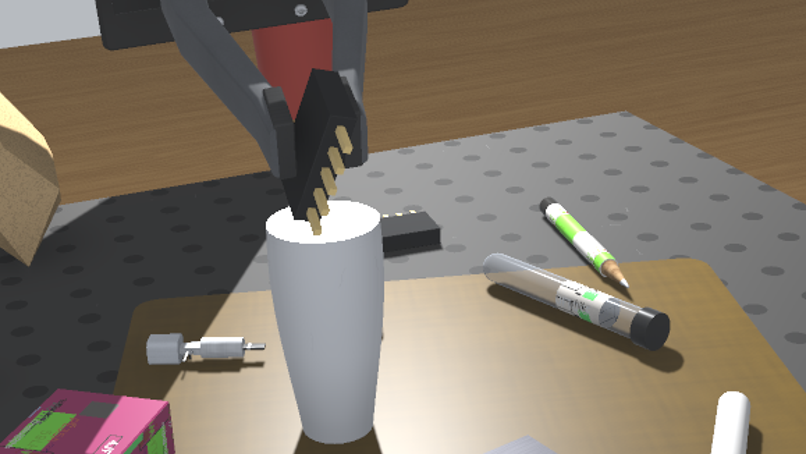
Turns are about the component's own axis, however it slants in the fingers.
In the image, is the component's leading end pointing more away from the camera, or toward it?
toward
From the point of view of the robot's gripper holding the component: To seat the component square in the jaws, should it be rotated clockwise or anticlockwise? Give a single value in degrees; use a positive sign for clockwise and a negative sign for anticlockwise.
20
